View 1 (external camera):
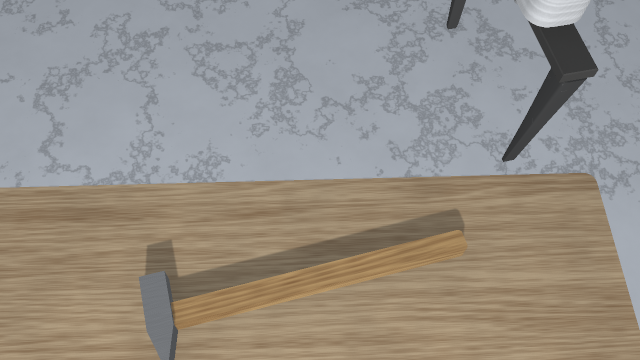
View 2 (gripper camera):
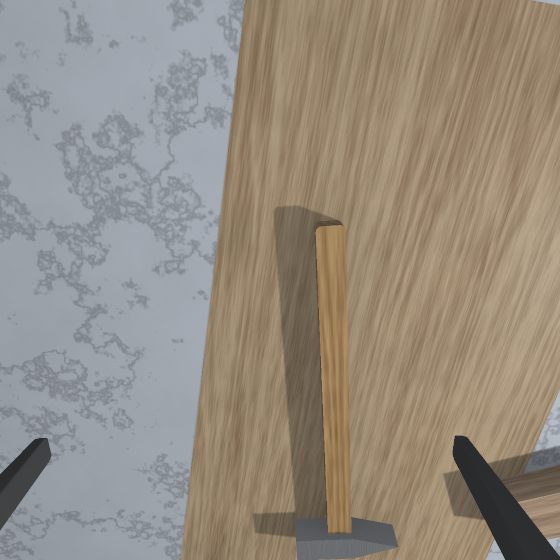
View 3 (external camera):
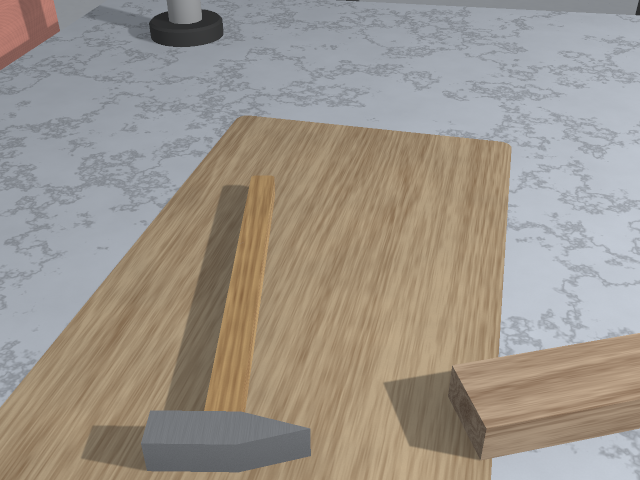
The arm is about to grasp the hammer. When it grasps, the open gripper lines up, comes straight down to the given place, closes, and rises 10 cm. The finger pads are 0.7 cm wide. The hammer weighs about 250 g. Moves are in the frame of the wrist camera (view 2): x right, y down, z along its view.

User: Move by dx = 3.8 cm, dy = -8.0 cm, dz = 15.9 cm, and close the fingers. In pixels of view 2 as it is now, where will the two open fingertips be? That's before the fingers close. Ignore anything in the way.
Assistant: [246, 220] and [410, 217]

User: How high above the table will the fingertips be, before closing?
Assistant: 0.5 cm

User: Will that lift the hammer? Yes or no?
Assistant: No

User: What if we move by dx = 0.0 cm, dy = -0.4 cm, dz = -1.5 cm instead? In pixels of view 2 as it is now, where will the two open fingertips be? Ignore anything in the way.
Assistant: [13, 454] and [481, 452]

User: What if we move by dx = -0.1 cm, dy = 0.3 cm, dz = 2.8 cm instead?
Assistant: [92, 422] and [413, 419]
